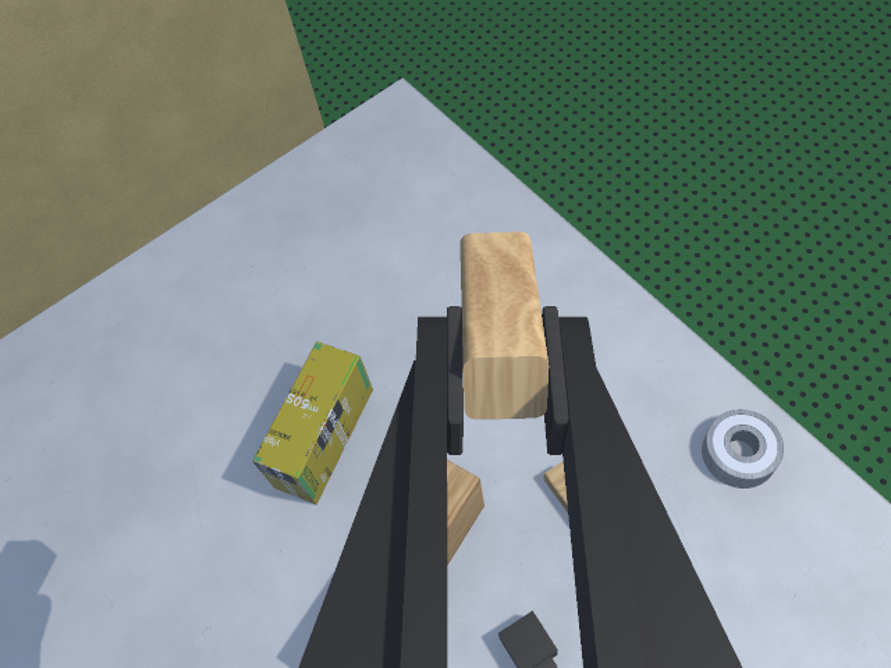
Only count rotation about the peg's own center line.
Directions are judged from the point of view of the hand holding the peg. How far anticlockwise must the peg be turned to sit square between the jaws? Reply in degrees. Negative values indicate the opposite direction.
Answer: -2
